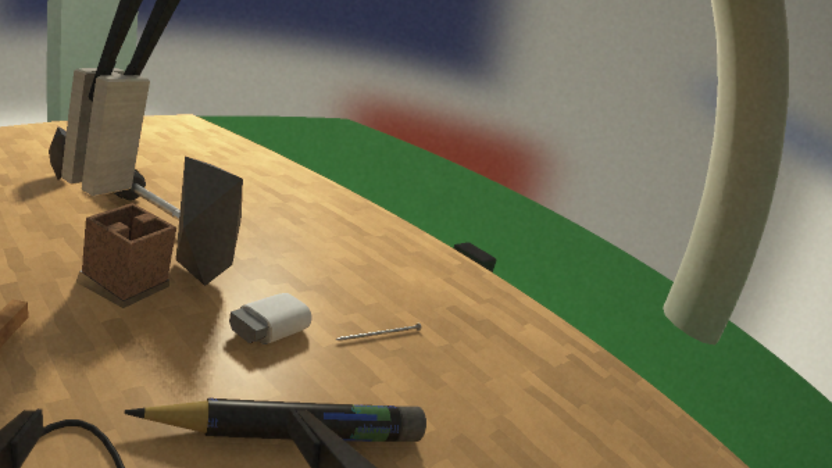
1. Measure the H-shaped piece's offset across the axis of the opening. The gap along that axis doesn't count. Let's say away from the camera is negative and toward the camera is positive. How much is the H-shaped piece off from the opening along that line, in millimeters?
-19 mm
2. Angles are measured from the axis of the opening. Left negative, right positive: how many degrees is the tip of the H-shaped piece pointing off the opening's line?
-2°
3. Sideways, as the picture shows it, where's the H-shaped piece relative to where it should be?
Too far left
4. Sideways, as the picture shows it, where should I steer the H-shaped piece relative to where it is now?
Further right
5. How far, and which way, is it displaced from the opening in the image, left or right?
23 mm left
